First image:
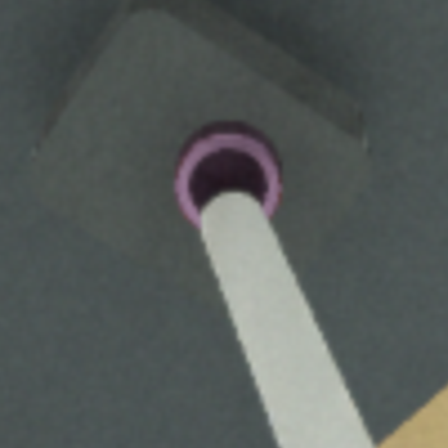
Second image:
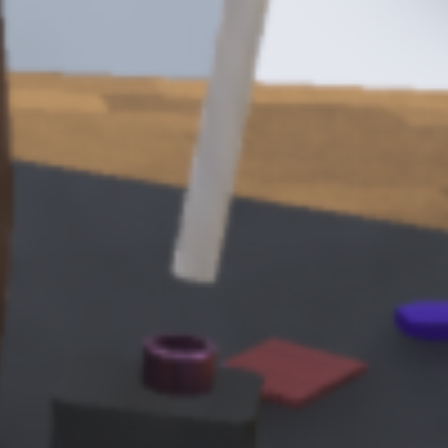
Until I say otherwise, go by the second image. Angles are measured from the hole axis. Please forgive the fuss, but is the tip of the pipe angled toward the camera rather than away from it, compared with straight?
Yes
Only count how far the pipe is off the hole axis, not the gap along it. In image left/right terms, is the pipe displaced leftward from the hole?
No
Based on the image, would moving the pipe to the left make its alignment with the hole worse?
No
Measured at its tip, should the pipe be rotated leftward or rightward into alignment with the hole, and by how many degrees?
Rightward, 6°
